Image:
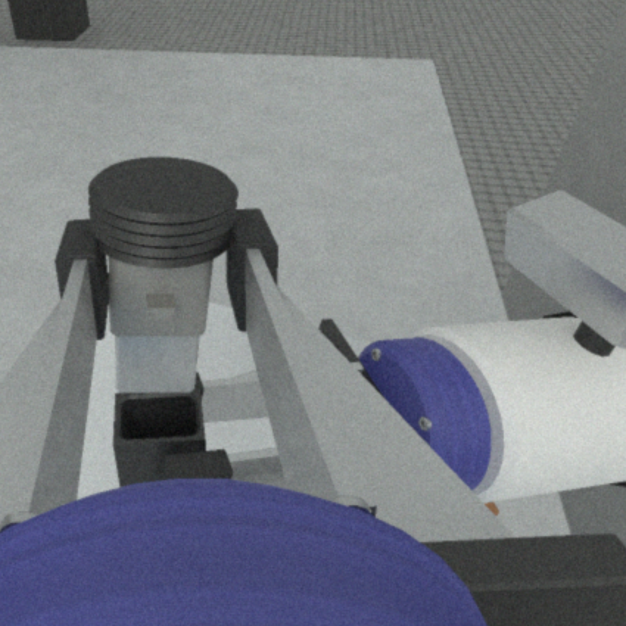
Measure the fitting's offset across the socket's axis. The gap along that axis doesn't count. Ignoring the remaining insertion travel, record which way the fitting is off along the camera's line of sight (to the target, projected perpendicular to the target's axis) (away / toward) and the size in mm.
Toward, 11 mm

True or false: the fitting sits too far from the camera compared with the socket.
False

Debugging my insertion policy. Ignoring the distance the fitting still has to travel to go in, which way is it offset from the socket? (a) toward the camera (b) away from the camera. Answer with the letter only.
a

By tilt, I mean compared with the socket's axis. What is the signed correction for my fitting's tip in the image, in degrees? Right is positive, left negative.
5.5°
